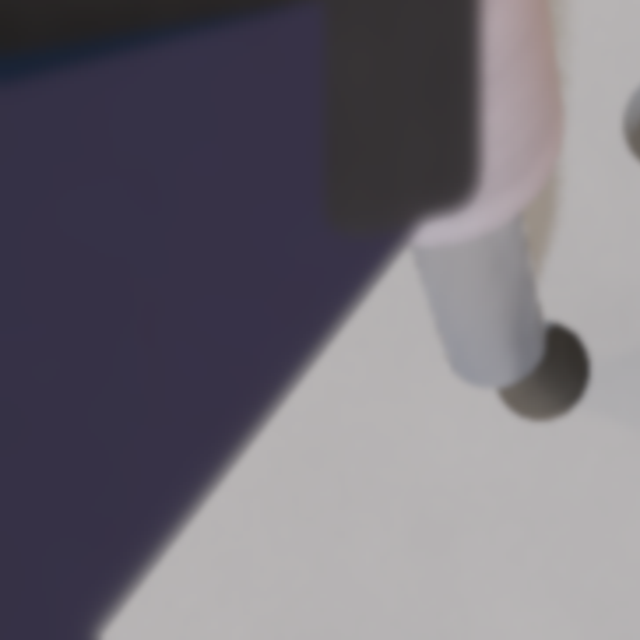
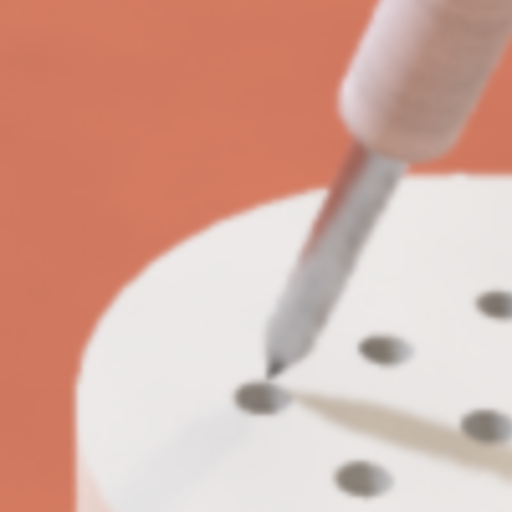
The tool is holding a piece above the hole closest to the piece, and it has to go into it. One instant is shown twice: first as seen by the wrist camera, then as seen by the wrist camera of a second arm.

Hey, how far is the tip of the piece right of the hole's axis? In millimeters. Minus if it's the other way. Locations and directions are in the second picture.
+0.6

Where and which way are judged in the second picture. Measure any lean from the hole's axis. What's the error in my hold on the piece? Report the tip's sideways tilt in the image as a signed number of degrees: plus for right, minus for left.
-11.6°

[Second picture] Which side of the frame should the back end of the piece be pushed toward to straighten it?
Left

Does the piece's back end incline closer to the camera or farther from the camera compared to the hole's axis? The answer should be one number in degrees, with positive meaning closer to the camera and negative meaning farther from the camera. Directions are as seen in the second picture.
+26.2

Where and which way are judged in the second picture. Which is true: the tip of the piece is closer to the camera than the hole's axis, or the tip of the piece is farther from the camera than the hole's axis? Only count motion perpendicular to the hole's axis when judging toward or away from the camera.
Farther
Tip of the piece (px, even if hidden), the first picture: (504, 373)
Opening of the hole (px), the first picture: (542, 370)
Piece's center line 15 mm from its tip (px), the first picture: (484, 297)
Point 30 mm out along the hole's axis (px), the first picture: (233, 478)
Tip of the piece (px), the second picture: (270, 375)
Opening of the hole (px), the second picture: (261, 398)
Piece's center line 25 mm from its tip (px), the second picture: (345, 223)
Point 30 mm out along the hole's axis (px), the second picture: (281, 88)
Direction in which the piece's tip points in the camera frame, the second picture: [-0.17, 0.44, 0.88]
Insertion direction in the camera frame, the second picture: [-0.02, 0.81, 0.59]
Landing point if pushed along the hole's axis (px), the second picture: (269, 391)
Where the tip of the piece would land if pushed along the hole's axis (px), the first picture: (518, 369)
